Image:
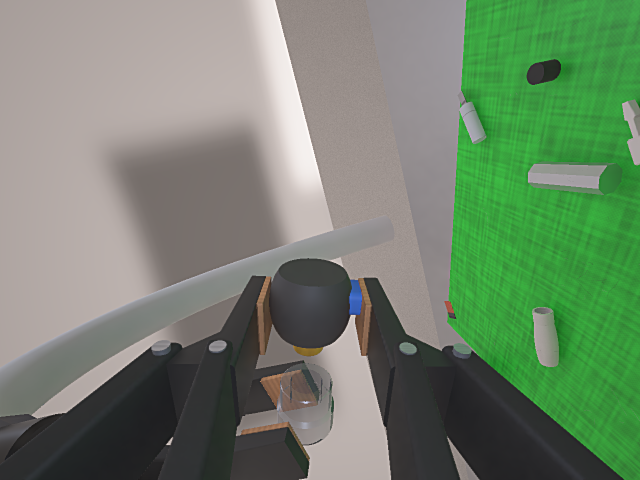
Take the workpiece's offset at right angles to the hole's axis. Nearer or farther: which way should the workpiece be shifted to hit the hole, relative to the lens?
Nearer
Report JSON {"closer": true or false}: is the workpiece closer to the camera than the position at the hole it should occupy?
{"closer": false}
